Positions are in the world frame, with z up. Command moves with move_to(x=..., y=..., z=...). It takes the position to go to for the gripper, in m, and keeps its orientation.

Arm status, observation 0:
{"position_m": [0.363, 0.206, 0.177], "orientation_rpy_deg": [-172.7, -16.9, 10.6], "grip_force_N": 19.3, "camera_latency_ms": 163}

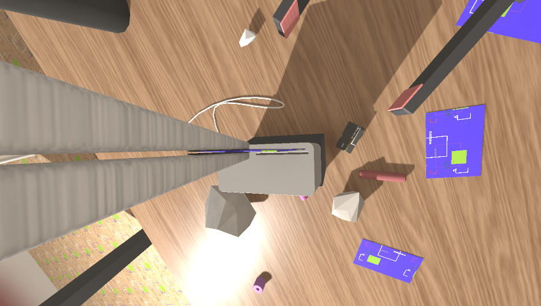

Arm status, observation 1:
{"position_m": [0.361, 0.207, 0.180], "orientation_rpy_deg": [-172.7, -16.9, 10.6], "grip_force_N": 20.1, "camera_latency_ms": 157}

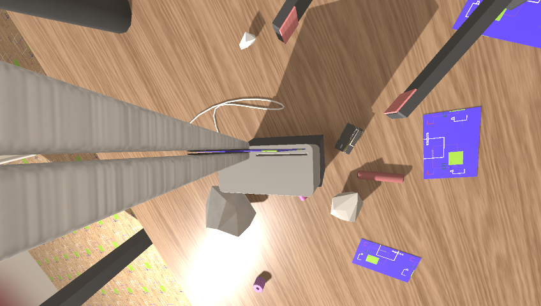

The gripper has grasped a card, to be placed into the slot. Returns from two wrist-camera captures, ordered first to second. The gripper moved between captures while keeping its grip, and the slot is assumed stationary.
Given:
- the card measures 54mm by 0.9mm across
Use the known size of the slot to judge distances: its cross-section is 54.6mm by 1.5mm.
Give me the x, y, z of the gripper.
[0.361, 0.207, 0.180]
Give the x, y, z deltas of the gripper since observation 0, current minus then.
[-0.002, 0.001, 0.003]
